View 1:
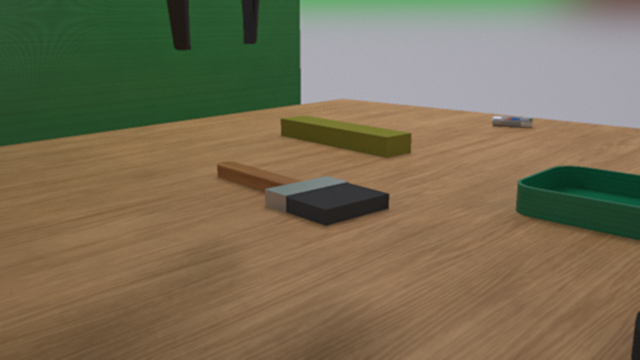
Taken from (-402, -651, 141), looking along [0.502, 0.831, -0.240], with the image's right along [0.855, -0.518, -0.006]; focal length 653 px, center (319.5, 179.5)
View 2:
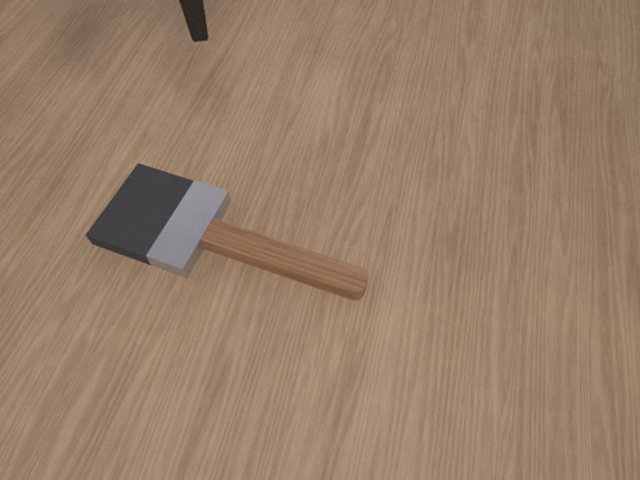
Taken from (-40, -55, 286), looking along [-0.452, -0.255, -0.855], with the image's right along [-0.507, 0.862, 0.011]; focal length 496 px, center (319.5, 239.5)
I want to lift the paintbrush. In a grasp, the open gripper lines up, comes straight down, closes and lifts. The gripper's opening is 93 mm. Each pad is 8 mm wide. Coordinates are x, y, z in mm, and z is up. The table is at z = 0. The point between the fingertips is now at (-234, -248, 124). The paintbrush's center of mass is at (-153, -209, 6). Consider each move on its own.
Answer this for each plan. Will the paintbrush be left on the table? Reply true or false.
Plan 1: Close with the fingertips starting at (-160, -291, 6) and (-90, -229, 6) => true
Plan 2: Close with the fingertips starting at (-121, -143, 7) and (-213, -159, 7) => false
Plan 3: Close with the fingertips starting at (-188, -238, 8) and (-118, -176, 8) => false
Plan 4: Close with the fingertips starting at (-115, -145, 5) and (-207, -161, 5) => false
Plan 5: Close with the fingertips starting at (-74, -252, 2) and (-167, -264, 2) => true
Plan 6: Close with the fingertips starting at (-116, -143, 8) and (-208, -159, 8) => false
